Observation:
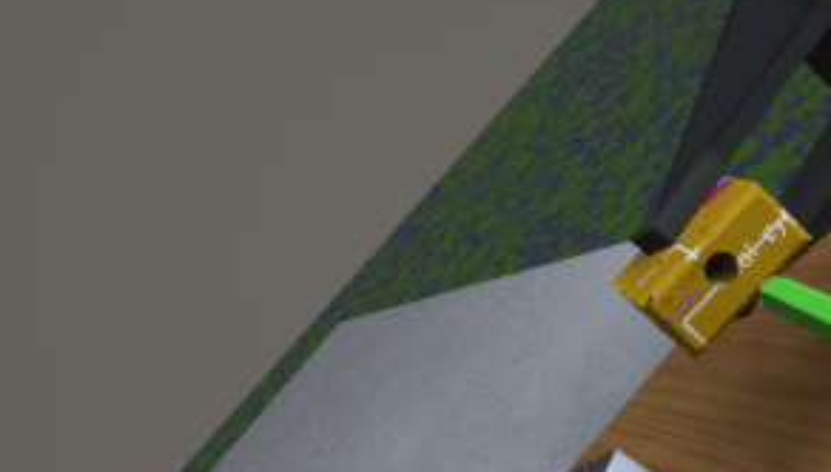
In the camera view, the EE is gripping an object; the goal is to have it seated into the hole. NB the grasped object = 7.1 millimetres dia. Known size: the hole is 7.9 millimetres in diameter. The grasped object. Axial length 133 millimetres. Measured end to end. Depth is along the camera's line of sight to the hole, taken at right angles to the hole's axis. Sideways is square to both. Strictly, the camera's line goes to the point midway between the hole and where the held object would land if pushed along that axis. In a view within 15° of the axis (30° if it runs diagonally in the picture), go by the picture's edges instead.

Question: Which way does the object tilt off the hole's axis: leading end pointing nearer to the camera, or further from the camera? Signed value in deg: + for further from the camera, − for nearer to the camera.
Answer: 0
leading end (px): (757, 284)
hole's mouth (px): (721, 268)
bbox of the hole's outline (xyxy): [704, 251, 739, 286]
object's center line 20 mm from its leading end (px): (790, 299)
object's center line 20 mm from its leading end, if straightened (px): (790, 299)
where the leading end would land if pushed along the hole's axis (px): (721, 268)
